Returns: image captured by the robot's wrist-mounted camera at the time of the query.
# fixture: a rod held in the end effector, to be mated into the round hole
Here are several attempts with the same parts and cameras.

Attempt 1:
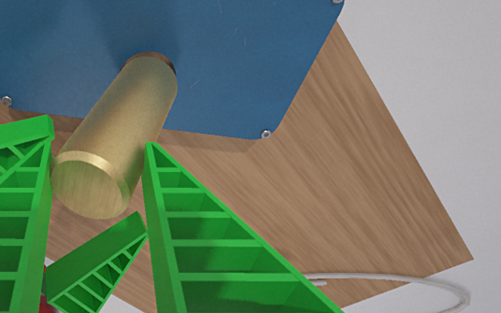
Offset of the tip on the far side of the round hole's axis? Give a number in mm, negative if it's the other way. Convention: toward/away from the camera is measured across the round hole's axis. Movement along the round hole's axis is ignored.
-2.3
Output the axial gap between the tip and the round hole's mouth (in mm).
9.2 mm

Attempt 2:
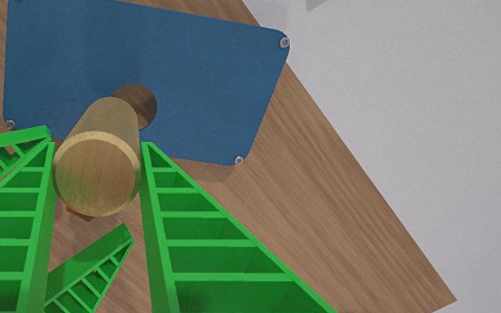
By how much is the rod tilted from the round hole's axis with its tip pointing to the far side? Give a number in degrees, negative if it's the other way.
+8
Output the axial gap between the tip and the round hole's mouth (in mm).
26.6 mm

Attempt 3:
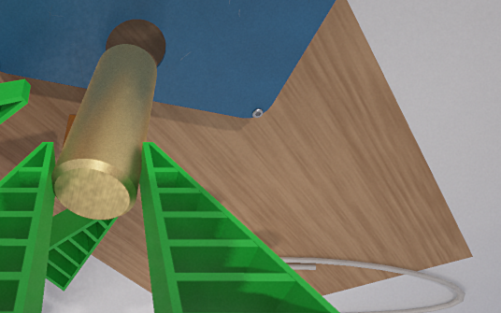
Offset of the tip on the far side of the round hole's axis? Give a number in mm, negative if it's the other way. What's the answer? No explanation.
+5.1
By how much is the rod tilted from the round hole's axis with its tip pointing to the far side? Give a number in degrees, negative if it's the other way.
-2
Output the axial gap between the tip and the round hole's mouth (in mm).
12.2 mm

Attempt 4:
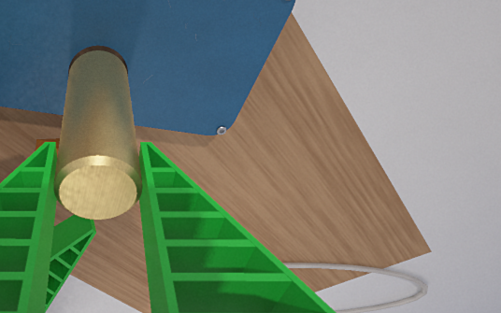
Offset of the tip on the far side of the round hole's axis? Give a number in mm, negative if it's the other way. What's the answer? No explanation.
0.0
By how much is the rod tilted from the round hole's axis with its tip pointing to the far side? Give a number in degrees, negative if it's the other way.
0
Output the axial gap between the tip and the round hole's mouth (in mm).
2.7 mm
